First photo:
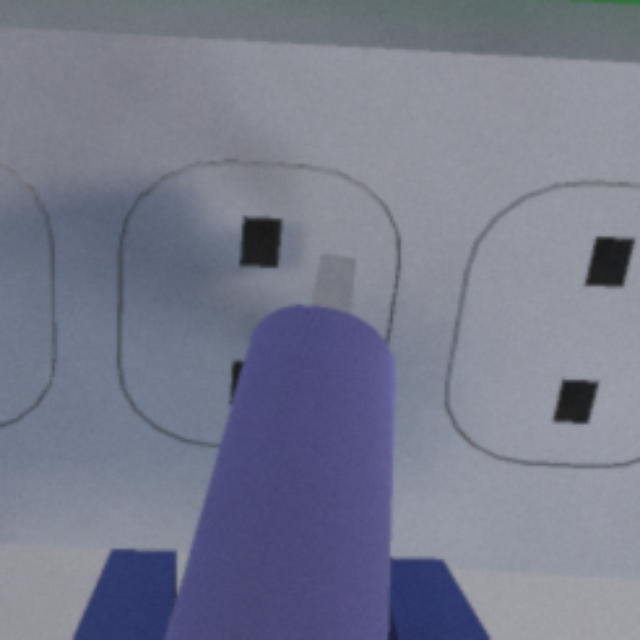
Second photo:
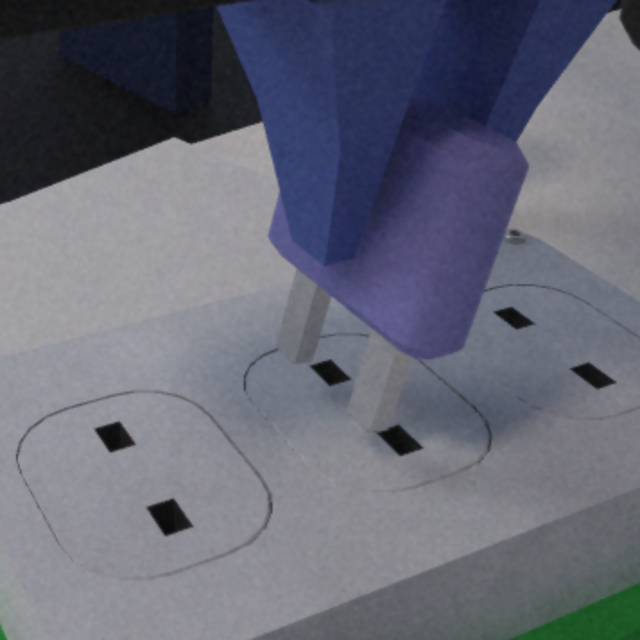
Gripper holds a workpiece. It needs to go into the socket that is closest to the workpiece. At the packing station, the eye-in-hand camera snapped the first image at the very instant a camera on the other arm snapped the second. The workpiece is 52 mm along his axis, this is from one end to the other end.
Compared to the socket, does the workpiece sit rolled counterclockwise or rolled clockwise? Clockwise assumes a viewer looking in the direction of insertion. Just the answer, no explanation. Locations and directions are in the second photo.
Counterclockwise
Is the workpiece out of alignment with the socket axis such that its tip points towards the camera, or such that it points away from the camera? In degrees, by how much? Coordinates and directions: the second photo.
8° towards
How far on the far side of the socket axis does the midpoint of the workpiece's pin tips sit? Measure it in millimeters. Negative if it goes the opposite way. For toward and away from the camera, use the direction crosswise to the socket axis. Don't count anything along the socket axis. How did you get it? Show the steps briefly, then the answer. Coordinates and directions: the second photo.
The second photo: tip at (328, 388), socket at (363, 404)
The first photo: tip at (331, 353), socket at (254, 315)
Let g be the gap along the axis, d the offset away from the second photo's camera, and s the offset to the right in the second photo
s ≈ -6.4 mm
In the second photo it looks 2.0 mm out along the axis: 0.8 g + 0.6 d + 0.01 s = 2.0
In the first photo it looks 9.0 mm across the axis (right is positive): -0.68 d - 0.73 s = 9.0
Solving: g = 7.4 mm, d = -6.4 mm
Answer: -6.4
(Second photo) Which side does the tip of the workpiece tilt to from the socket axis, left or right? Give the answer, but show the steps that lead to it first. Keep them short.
Tip at (328, 388)
50 mm back along its center line: (412, 110)
If it were straight, that would be at (355, 117)
The difference has a component of 55.9 px right
At about 6.78 px/mm, that's 55.9 / 6.78 = 8.2 mm
Its tail end leans asin(8.2 / 50) = 9° that way, so its tip points left
Answer: Left
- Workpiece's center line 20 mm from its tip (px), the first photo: (310, 499)
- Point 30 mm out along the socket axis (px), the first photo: (264, 533)
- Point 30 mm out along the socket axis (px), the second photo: (381, 261)
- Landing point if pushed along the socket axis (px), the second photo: (324, 421)
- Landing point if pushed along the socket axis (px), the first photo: (324, 312)
